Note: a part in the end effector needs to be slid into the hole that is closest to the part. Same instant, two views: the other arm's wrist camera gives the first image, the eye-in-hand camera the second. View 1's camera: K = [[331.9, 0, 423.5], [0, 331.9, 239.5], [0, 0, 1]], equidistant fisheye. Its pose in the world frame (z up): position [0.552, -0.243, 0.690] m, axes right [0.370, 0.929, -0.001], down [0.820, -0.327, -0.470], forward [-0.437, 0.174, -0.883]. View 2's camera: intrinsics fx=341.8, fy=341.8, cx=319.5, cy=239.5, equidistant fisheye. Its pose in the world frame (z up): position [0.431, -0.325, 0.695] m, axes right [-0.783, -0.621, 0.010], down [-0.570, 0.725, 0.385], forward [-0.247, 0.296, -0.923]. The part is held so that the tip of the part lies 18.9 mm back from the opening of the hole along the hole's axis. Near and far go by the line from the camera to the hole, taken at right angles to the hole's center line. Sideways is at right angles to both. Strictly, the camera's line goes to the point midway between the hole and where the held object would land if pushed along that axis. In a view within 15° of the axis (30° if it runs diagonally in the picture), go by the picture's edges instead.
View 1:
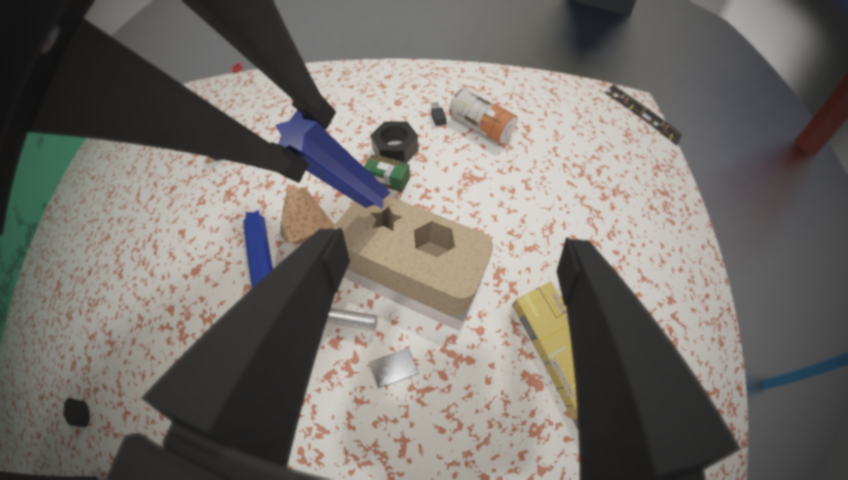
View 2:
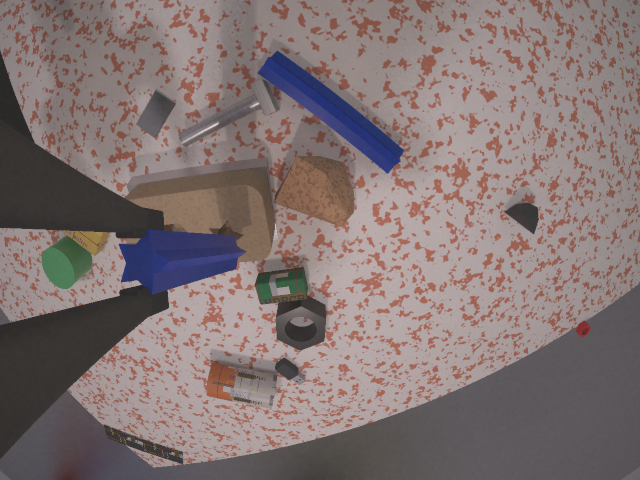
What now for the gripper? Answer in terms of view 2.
Tilt the part's back end 15 degrees right and 29 degrees away from the camera, pivoting on its leading end. Shift the part 6.1 mm left and 3.4 mm away from the camera. Then push it straight in.
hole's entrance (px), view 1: (385, 218)
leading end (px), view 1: (376, 196)
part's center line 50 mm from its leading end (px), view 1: (347, 173)
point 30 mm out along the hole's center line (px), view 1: (384, 188)
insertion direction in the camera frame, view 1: [-0.07, 0.60, 0.80]
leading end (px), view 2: (230, 252)
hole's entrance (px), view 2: (225, 236)
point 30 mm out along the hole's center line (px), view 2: (215, 264)
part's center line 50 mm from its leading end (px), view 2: (201, 255)
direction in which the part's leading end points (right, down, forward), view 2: [0.02, 0.01, 1.00]
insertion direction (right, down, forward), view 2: [-0.02, -0.54, 0.84]
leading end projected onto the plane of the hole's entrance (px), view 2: (235, 236)
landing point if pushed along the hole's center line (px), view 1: (377, 214)
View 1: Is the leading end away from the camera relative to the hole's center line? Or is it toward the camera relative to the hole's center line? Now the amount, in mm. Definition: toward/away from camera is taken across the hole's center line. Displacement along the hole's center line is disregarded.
away, 3.7 mm
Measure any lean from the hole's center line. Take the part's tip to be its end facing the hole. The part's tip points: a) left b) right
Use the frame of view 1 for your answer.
b
